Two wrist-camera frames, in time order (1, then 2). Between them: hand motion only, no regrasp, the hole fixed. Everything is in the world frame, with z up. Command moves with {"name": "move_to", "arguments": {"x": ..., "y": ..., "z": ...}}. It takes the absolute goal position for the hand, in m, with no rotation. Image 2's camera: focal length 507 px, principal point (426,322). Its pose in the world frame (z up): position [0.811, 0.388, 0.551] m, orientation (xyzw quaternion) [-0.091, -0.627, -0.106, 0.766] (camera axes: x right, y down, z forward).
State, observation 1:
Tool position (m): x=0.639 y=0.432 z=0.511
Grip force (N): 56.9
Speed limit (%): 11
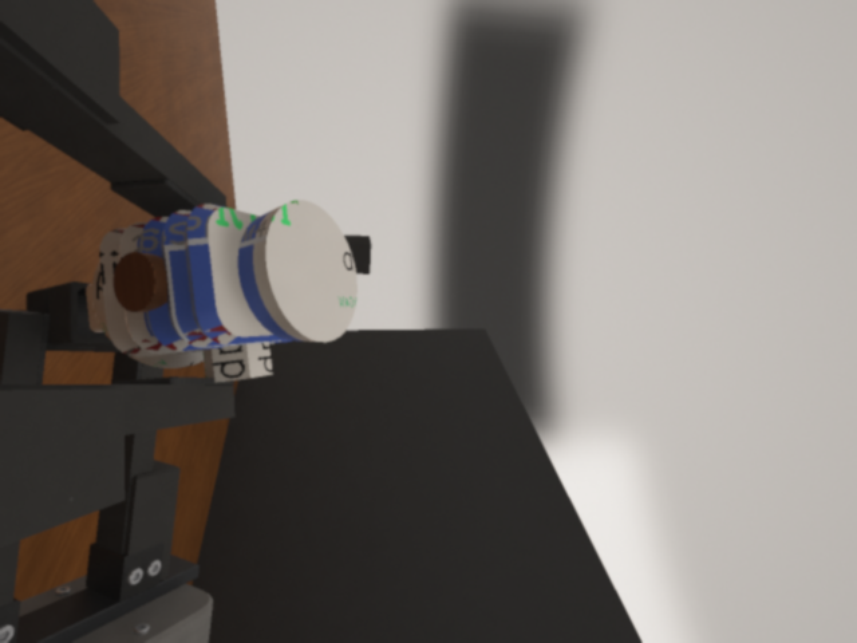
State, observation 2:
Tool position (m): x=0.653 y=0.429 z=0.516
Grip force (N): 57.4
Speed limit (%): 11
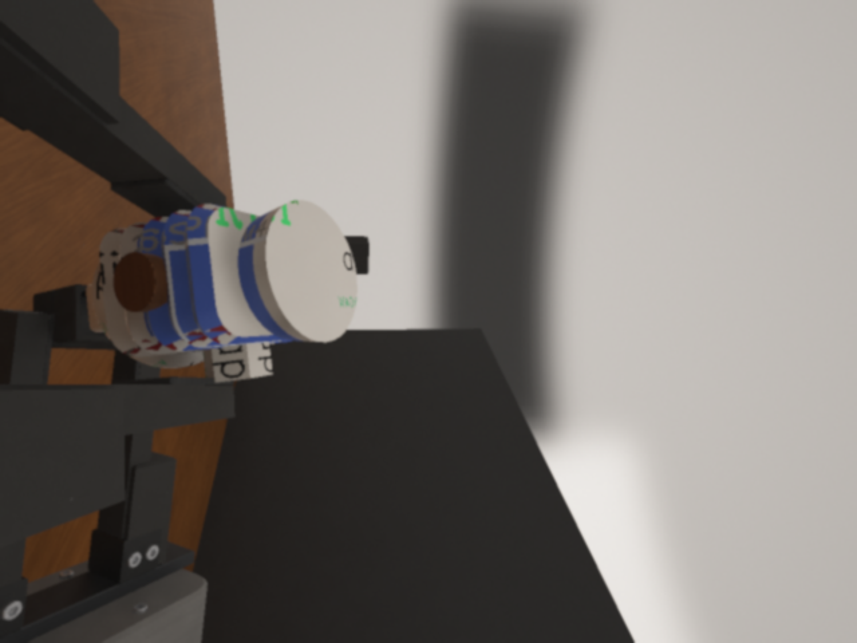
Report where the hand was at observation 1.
x=0.639 y=0.432 z=0.511
